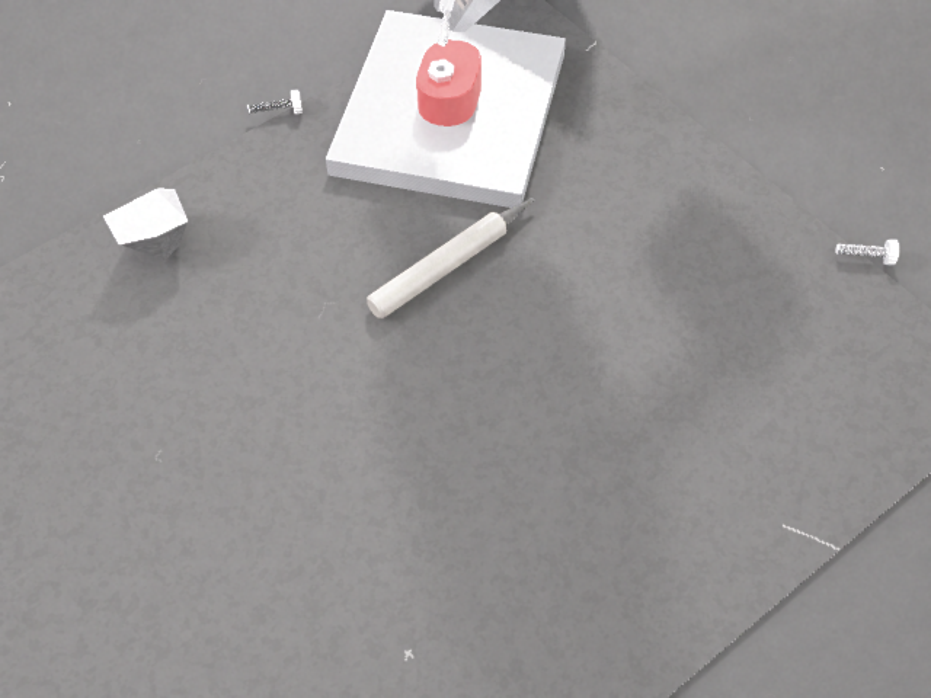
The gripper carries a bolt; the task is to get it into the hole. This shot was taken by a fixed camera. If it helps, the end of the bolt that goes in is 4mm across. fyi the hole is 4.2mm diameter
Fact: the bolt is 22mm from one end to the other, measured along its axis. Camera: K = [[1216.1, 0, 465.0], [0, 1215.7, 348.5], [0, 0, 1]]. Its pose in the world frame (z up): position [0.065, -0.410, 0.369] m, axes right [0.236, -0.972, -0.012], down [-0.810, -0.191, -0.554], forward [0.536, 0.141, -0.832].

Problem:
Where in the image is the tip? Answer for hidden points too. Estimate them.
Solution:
(442, 42)
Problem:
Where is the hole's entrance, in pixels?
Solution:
(441, 68)
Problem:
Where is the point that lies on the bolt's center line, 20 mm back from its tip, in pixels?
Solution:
(452, 5)
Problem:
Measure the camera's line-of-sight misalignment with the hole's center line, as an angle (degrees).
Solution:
47°
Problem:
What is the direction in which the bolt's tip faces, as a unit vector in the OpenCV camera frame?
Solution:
[-0.20, 0.48, 0.86]
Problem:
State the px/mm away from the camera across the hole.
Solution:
1.8
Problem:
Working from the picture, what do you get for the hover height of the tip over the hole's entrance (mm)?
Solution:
14.4 mm
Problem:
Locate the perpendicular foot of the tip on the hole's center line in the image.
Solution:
(440, 40)
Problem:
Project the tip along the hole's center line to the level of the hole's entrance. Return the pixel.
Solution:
(443, 69)
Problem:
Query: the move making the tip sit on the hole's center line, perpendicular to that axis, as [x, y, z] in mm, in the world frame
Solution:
[0.5, 1.0, 0.0]
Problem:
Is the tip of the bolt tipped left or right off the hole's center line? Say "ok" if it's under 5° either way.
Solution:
Left
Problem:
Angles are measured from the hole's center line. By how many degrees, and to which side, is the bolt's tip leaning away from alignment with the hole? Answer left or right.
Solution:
12 degrees, left
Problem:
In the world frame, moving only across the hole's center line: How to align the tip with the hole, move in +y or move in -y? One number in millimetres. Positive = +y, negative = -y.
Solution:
1.0
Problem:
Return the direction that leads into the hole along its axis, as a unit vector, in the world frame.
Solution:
[0.00, 0.00, -1.00]
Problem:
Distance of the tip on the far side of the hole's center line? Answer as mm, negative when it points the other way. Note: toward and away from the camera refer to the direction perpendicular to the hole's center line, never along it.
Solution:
-0.7
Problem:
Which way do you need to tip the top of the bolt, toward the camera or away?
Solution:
away
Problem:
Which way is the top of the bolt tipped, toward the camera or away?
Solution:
toward
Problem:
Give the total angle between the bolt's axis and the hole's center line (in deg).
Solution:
13°
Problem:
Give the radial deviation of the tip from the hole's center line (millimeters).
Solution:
1.1 mm
